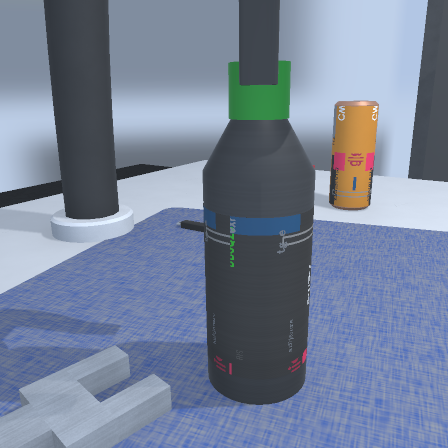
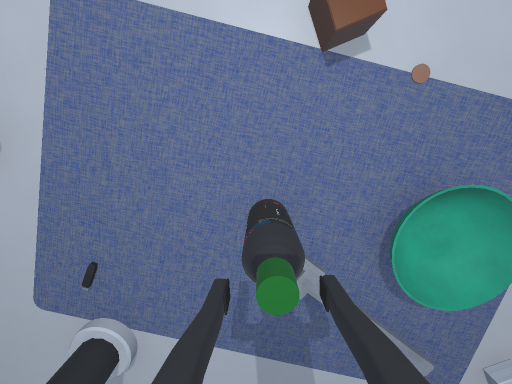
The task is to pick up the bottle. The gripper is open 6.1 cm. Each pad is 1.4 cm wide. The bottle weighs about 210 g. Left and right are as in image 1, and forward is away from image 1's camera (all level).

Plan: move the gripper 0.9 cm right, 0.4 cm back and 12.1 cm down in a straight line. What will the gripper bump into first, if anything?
The bottle
